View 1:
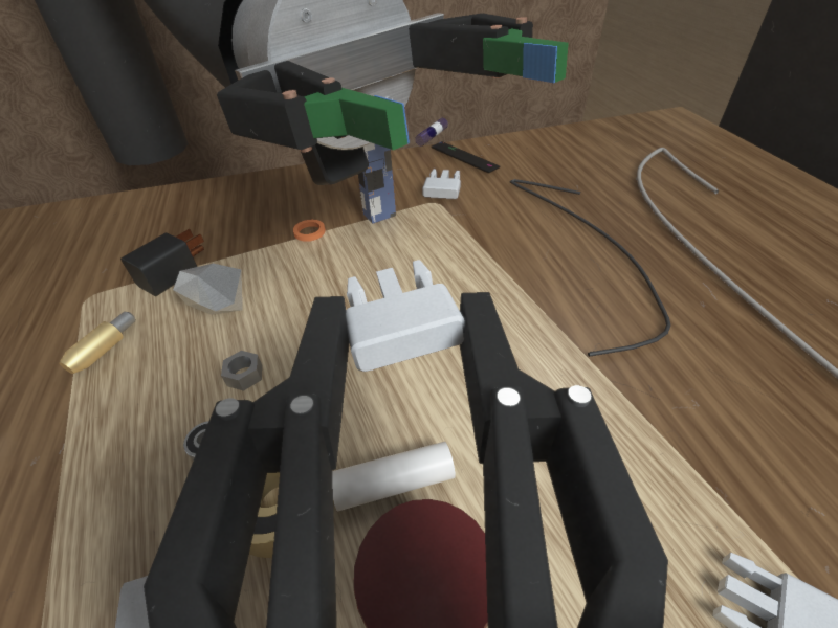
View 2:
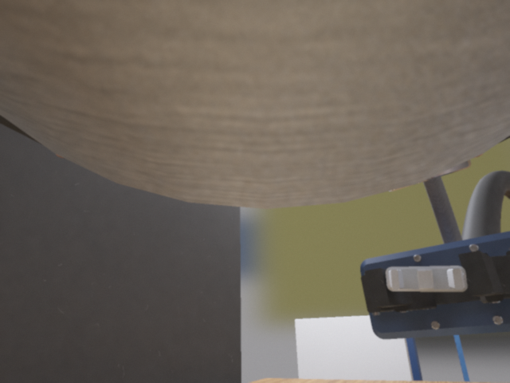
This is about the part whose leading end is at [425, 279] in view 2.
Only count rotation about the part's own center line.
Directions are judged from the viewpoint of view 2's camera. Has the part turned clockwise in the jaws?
yes
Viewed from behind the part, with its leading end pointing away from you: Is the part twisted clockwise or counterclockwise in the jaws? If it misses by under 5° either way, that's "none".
counterclockwise
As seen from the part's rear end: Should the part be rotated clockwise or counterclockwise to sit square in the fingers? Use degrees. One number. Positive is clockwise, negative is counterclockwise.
8.7
